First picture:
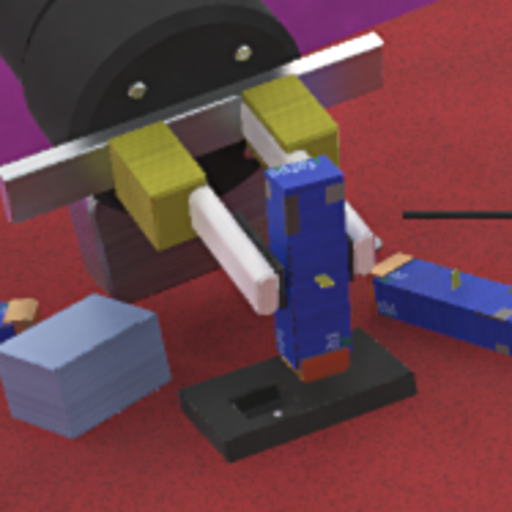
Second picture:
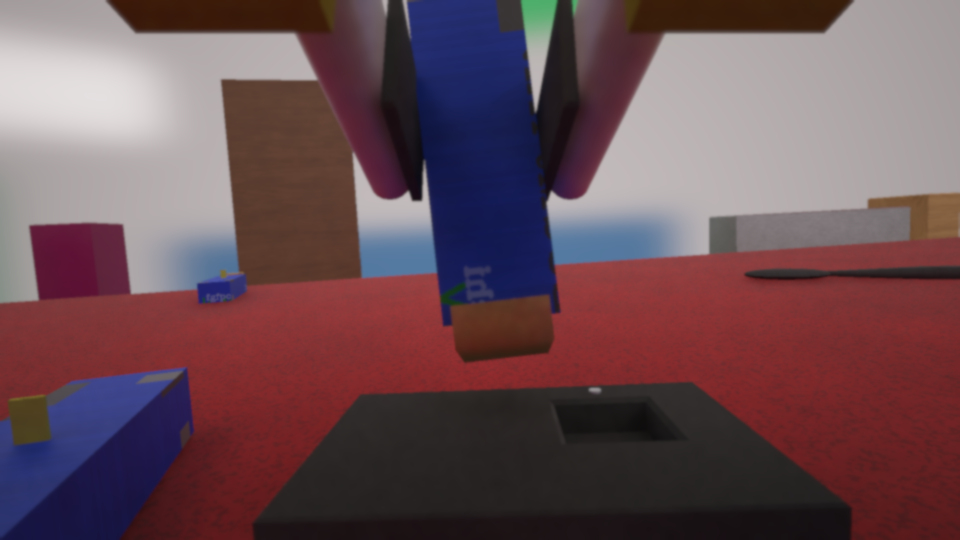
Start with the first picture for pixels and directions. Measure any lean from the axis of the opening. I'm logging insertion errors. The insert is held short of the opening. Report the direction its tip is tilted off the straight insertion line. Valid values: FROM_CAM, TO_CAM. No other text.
FROM_CAM

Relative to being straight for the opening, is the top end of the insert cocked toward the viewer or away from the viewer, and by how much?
Toward the viewer, 6°

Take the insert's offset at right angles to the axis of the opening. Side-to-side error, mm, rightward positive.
17 mm

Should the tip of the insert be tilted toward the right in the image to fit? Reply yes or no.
yes
